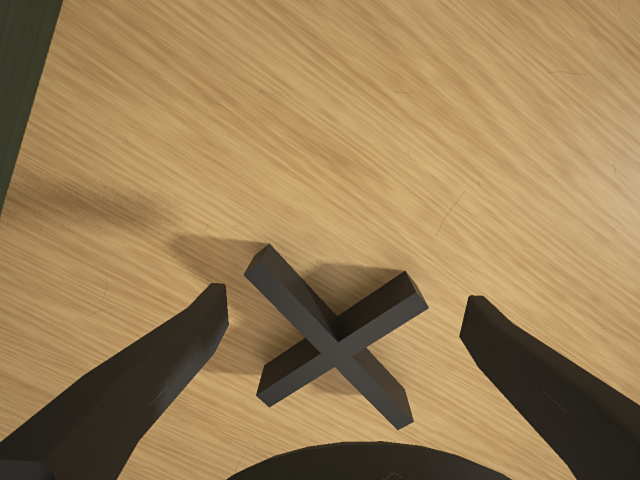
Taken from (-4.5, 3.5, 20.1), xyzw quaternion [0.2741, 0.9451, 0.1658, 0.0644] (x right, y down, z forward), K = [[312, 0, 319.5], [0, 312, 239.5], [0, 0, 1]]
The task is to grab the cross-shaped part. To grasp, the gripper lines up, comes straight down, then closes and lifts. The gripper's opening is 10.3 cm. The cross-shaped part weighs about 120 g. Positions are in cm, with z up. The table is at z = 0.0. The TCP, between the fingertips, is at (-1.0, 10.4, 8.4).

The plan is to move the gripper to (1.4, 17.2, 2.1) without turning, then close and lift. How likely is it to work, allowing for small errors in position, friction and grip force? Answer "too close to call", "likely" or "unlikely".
likely

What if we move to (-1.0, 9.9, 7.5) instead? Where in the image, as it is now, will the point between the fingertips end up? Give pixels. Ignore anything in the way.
(338, 293)

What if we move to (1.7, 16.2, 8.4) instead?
(358, 418)

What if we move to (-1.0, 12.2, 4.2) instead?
(358, 291)

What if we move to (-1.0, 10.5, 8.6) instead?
(345, 314)

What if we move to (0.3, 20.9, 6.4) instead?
(415, 430)

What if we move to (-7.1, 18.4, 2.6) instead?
(487, 309)

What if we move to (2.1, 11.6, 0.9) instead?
(311, 283)

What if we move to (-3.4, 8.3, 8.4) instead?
(369, 245)
